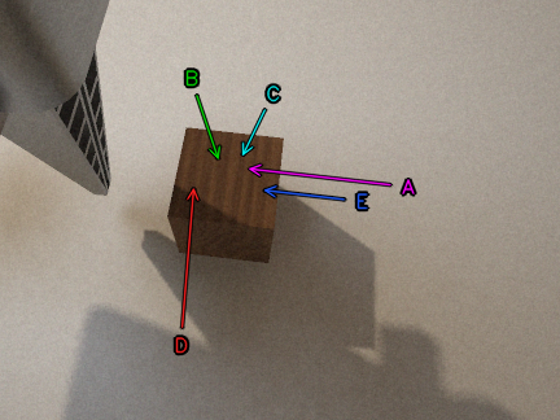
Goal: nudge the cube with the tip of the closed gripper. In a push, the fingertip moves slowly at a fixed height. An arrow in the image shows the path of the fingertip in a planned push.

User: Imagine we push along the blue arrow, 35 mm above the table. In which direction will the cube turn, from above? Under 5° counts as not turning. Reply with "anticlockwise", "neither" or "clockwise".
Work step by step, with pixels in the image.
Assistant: The push goes from (344, 199) to (265, 190).
In the image, it goes mostly left.
The center of mass is at (229, 198). Projected to the push's height, it's at (228, 181).
The push's line passes through the center of mass.
Pushing left, through the center of mass, slides it with almost no turn.
Answer: neither
